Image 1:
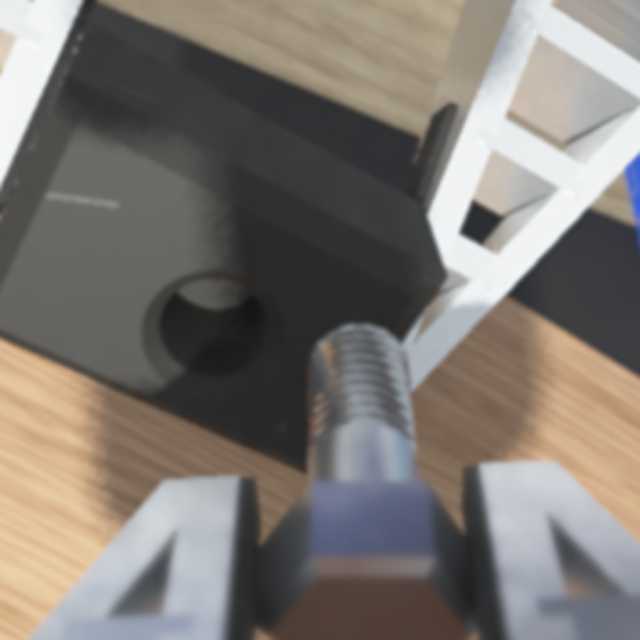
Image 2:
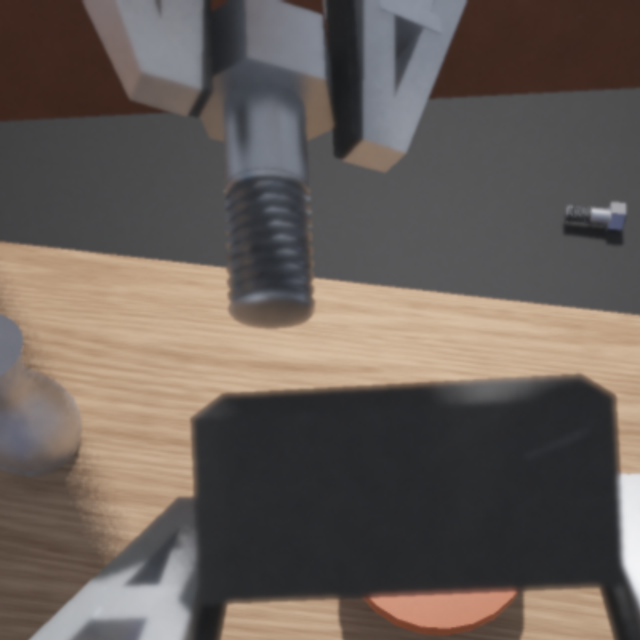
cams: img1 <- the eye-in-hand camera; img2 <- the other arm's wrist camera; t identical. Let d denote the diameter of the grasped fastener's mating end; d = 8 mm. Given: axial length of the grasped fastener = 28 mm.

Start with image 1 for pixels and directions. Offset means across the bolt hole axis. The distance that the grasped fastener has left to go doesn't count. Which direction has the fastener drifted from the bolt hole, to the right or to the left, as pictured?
It has drifted to the right.
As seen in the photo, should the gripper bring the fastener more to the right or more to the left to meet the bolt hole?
It should bring it more to the left.
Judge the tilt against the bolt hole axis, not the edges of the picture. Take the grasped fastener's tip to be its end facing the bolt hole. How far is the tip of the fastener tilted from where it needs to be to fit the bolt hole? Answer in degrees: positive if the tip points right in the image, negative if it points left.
+3°
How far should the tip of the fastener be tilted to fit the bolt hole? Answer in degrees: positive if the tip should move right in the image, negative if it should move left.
-3°
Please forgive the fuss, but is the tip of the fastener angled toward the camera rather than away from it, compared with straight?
Yes
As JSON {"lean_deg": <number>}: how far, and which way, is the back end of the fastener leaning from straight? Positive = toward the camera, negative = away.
{"lean_deg": -7}
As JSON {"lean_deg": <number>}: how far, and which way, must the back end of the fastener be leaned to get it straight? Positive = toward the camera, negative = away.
{"lean_deg": 7}
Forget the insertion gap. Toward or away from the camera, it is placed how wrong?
Too much toward the camera
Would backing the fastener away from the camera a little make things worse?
No
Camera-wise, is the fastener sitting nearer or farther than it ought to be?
nearer
